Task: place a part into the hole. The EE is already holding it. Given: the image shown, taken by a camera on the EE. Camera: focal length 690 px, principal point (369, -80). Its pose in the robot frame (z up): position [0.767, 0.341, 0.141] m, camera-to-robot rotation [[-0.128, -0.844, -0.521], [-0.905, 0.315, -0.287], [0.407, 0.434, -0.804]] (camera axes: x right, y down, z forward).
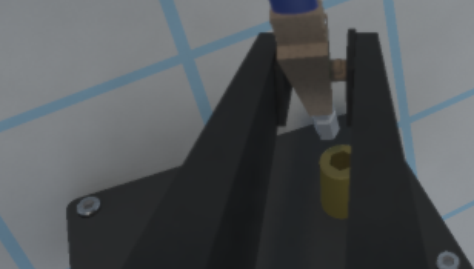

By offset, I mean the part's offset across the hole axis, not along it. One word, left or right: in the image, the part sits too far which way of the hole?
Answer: left
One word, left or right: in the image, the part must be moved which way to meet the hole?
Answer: right
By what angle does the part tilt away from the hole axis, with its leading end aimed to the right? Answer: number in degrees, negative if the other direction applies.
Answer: 5.4
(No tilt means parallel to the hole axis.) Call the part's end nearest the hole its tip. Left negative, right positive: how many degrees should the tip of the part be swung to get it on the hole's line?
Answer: -5.4°
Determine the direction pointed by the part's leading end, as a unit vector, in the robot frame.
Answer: [-0.95, -0.07, -0.30]
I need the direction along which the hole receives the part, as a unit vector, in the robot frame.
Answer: [-0.99, 0.14, 0.00]
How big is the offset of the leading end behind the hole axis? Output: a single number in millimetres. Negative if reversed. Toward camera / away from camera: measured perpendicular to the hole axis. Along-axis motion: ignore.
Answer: -1.1
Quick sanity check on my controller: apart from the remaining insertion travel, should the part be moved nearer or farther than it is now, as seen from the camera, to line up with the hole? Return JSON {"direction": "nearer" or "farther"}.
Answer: {"direction": "farther"}
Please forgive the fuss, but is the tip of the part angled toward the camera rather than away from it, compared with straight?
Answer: No
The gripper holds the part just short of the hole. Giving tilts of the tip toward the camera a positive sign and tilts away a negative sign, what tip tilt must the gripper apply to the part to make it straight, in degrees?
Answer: +20.6°
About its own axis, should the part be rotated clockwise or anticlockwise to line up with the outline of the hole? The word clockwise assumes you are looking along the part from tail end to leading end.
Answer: anticlockwise
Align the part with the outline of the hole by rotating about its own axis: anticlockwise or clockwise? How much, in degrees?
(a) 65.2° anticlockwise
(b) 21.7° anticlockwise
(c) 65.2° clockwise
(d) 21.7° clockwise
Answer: b
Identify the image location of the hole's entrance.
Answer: (341, 160)
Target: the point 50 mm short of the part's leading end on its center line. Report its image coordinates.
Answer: (296, 12)
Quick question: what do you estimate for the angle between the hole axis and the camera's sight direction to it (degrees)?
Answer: 42.5°
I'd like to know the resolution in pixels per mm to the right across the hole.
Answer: 4.1
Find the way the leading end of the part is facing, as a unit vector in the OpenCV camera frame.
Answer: [0.07, 0.65, 0.75]
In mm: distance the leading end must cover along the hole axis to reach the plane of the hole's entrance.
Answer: 11.2 mm
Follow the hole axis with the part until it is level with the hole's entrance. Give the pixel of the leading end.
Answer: (329, 164)
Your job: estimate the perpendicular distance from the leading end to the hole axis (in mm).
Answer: 3.3 mm
